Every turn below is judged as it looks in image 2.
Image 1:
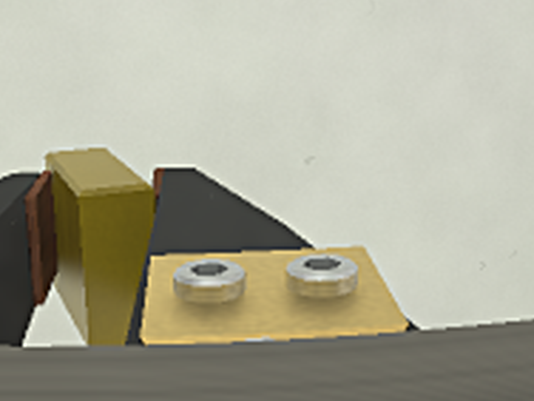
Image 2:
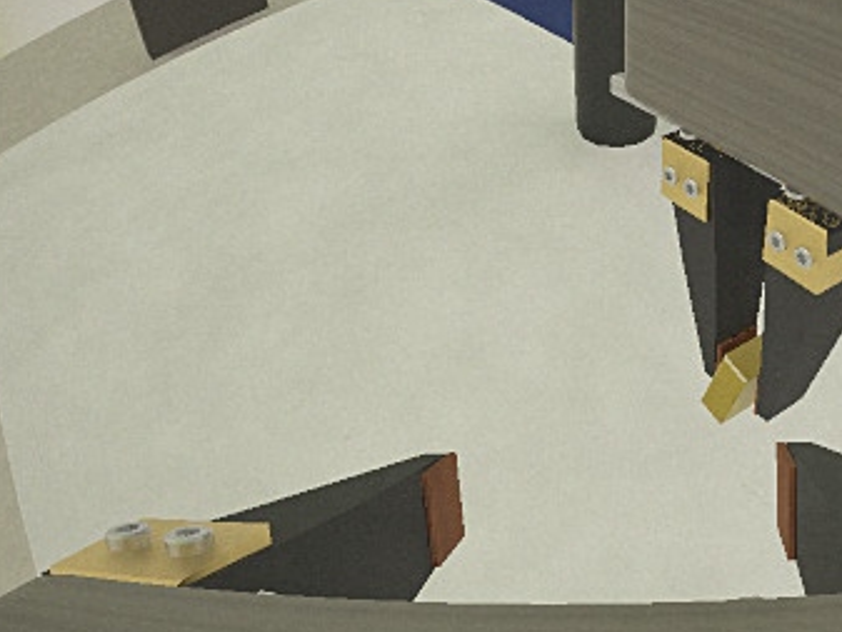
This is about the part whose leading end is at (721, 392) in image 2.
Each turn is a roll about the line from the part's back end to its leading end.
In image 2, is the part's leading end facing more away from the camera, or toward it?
Toward
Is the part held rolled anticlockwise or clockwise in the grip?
Clockwise
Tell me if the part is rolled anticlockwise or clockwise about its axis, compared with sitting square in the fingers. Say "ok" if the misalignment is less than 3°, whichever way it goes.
Clockwise
